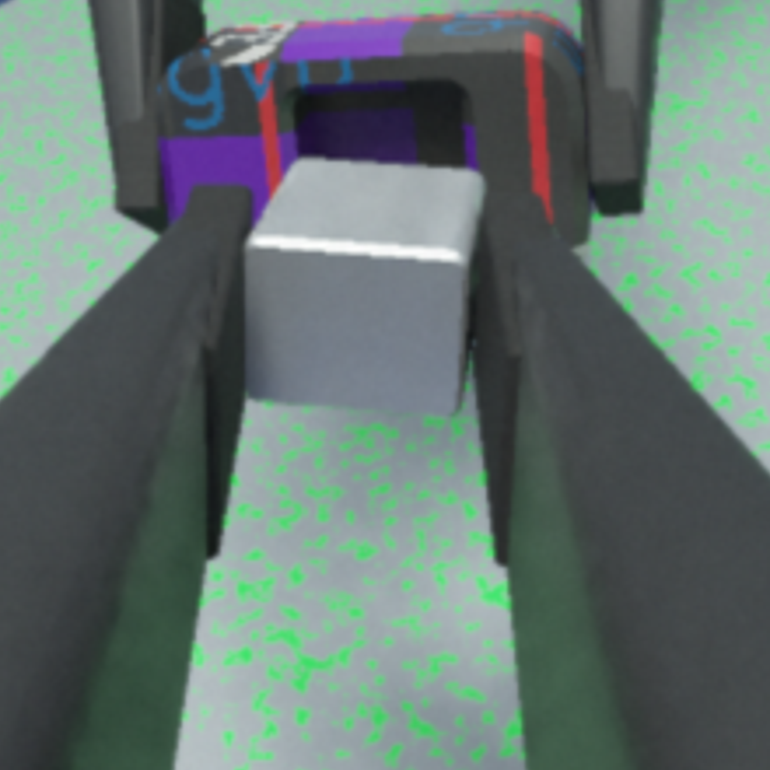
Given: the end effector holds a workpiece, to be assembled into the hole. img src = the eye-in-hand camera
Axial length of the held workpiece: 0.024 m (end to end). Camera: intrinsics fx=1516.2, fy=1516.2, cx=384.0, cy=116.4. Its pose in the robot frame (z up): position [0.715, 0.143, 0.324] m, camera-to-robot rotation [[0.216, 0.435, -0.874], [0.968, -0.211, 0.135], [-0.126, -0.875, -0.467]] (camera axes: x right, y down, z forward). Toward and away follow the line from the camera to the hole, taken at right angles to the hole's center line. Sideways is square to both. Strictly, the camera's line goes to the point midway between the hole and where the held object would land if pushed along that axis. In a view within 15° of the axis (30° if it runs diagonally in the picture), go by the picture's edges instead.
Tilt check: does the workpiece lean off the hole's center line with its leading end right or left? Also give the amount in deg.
left, 3 degrees
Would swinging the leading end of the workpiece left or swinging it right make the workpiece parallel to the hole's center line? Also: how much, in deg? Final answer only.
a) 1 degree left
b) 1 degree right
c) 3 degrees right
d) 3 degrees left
c
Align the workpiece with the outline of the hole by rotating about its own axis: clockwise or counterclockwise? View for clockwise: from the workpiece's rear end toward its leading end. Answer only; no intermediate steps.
counterclockwise
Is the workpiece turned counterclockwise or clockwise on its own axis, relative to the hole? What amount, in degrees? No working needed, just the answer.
clockwise, 7 degrees
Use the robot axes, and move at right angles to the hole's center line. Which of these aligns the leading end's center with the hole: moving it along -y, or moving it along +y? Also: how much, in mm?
-y, 5.0 mm
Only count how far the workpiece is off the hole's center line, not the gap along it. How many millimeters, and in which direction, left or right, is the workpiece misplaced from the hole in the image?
4.7 mm, right
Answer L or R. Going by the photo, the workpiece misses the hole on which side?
R
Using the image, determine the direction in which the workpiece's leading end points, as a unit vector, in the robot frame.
[-0.93, 0.31, -0.21]
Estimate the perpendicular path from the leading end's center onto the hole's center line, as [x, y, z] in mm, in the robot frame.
[-2.0, -5.0, 0.4]
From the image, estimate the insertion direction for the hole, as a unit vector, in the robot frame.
[-0.91, 0.34, -0.24]
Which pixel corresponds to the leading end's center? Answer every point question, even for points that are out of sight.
(385, 237)
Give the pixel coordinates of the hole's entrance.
(379, 160)
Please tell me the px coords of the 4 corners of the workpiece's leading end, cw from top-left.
(294, 161), (481, 173), (474, 311), (292, 297)
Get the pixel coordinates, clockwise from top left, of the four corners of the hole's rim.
(288, 96), (459, 88), (470, 224), (302, 229)
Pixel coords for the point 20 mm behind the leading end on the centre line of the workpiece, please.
(358, 314)
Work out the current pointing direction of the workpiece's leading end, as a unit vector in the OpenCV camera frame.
[0.13, -0.28, 0.95]
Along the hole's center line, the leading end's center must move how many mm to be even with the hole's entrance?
27.5 mm
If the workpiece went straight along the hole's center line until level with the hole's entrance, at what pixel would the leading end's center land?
(422, 161)
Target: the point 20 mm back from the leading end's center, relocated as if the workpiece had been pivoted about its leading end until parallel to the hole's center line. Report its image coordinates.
(349, 309)
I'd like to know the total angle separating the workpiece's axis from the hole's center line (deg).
3 degrees
